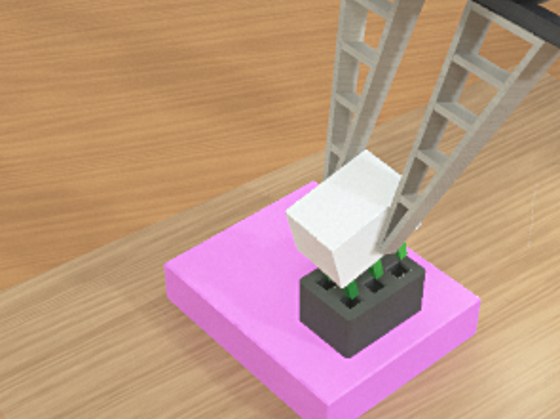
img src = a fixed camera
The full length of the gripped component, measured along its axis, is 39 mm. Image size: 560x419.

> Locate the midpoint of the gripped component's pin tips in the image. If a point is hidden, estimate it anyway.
(365, 264)
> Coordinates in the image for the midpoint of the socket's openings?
(362, 275)
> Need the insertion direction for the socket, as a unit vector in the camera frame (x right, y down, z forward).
[0.00, 0.76, 0.65]
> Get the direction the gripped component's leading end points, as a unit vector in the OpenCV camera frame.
[0.19, 0.61, 0.77]
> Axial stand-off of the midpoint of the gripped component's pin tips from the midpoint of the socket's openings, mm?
4.0 mm
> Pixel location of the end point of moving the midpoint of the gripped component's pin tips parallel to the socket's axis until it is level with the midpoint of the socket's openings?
(365, 272)
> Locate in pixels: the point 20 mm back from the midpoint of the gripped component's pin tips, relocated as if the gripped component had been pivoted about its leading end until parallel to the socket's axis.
(368, 223)
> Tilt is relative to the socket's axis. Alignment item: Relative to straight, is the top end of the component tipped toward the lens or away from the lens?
The top end is tipped 12° toward the lens.
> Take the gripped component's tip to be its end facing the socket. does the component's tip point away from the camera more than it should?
yes
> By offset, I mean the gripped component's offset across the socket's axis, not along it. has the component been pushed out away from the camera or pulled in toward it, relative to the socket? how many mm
pushed out away from the camera, 1.5 mm
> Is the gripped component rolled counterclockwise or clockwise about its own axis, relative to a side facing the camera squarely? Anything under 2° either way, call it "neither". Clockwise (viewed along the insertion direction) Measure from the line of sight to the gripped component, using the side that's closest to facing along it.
counterclockwise
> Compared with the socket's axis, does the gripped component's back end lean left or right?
left
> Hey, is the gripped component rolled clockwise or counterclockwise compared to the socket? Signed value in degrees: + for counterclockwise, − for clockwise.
-3
